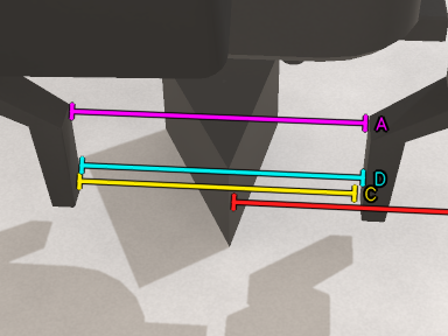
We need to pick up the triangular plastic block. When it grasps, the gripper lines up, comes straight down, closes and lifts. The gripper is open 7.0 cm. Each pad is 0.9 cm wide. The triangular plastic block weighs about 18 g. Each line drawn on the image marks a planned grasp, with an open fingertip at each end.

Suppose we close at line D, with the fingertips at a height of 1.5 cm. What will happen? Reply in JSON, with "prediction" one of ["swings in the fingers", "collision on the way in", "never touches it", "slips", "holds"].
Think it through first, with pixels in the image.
Open fingertips: (81, 165) and (363, 177)
Way in: clear.
The fingers overlap it by 1.1 cm from their tips.
Width at the pads: 1.0 cm
Once gripped, the pads press on it about 20° from head-on.
Weight: about 18 g
Center of mass: (223, 126), 2.0 cm horizontally from the middle of where it's gripped
The pads can hold that.
Answer: {"prediction": "holds"}
